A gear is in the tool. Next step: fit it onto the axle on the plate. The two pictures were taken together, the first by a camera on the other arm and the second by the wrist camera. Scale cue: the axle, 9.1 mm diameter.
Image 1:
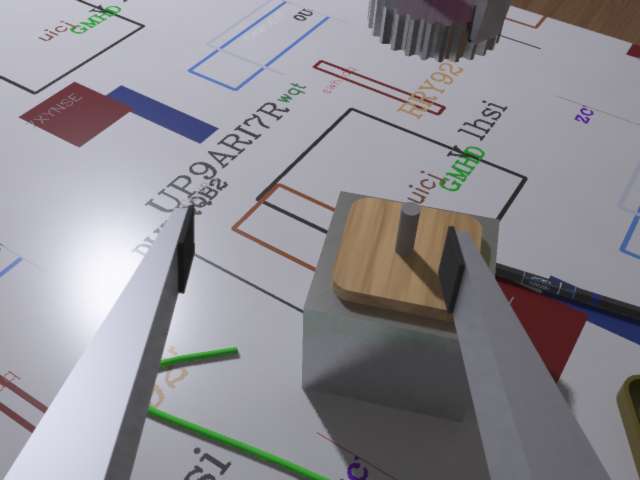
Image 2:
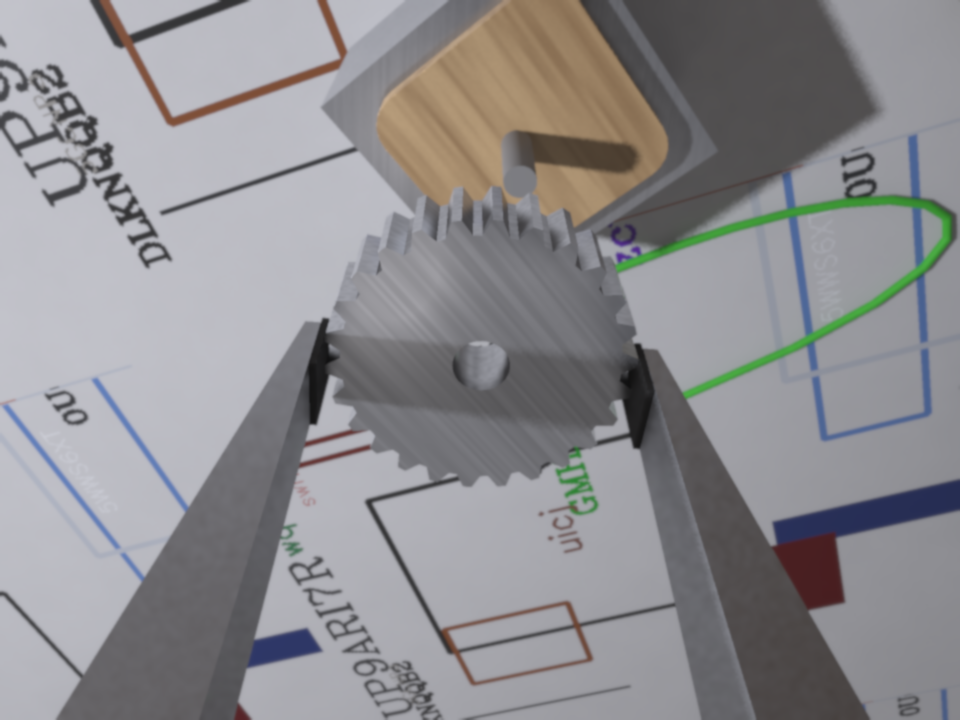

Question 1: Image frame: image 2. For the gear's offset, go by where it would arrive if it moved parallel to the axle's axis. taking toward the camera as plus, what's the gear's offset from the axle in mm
+9 mm

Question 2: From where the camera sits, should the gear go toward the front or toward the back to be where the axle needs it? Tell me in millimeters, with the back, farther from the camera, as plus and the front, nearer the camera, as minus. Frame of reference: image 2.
+9 mm

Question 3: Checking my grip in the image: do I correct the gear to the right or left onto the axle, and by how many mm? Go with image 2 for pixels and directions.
Right, 10 mm

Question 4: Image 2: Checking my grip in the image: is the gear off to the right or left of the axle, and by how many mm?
Left, 10 mm

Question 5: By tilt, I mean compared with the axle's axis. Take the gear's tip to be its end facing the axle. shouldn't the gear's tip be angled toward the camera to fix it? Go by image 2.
yes
